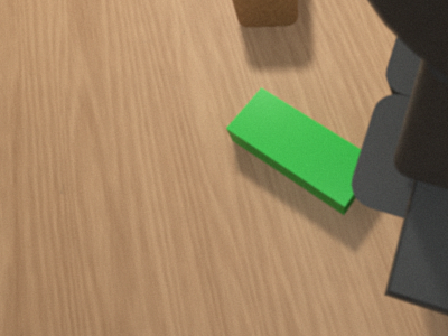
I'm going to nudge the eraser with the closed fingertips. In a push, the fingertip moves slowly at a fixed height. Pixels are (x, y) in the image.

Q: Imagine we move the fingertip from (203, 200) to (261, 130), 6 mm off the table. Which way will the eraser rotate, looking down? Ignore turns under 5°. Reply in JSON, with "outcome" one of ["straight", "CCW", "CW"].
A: {"outcome": "CW"}
